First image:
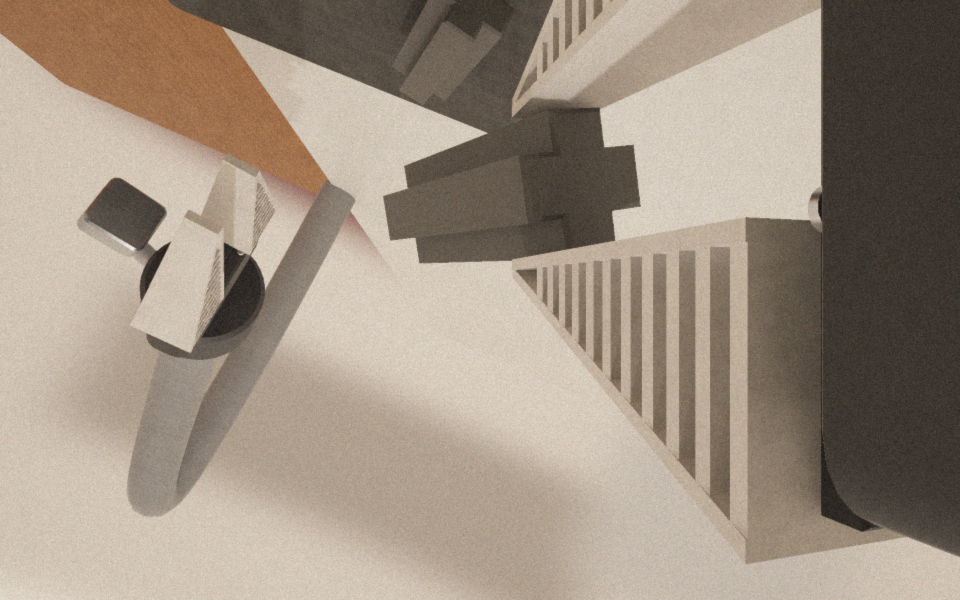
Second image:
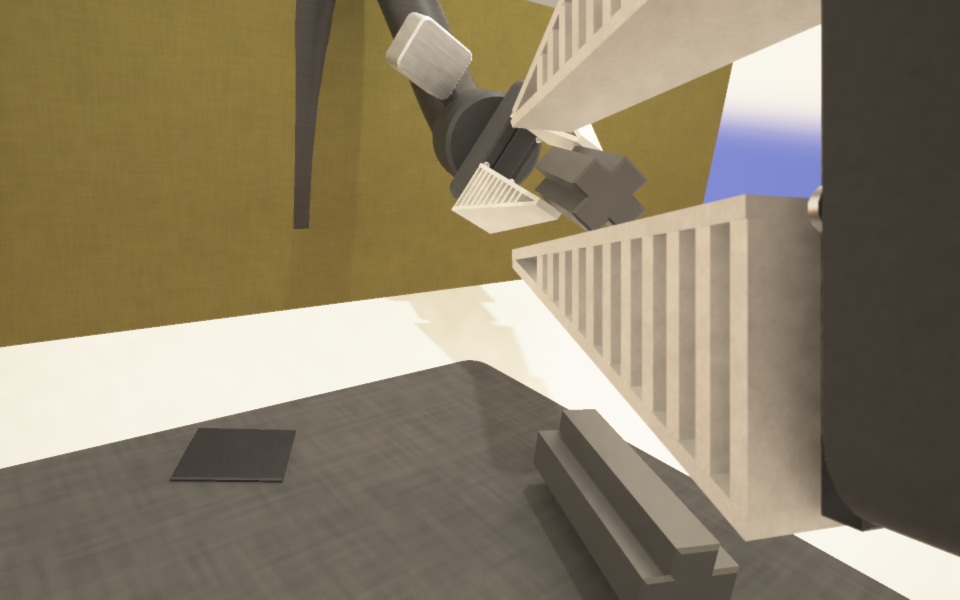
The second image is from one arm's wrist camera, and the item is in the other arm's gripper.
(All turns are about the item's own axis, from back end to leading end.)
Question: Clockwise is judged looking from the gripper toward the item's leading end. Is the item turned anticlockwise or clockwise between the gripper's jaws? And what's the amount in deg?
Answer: 10 deg anticlockwise

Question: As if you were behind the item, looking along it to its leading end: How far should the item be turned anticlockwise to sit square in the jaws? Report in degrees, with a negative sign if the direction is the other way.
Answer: -10

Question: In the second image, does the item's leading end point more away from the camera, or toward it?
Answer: Toward
